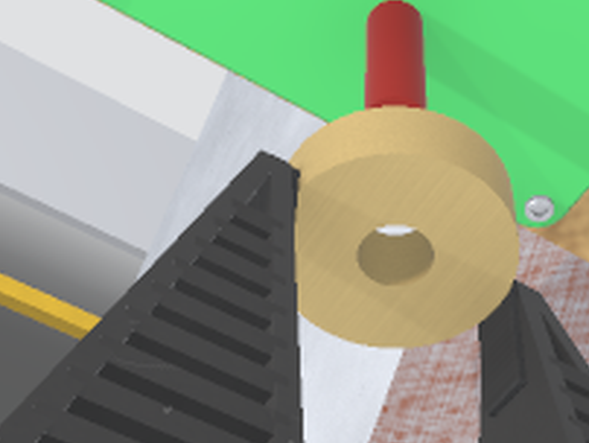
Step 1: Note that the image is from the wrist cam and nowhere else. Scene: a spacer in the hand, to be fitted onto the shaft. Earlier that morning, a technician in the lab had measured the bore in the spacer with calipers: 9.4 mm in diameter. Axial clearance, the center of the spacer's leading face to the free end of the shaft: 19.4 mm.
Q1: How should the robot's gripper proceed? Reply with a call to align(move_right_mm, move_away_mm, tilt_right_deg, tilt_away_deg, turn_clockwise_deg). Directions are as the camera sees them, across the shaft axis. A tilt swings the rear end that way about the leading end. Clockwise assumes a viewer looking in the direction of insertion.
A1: align(0.2, 0.0, 0, 0, 0)

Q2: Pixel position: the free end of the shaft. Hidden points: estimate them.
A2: (395, 123)

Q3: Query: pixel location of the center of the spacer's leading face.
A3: (395, 205)

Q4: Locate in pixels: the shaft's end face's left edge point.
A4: (364, 124)

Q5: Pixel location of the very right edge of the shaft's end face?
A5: (427, 123)

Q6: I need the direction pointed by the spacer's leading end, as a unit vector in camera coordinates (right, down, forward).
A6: [0.00, -0.58, 0.81]

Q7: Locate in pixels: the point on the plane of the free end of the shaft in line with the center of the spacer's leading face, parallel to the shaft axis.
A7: (394, 124)

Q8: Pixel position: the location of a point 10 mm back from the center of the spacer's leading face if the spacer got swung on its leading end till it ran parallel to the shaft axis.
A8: (395, 253)
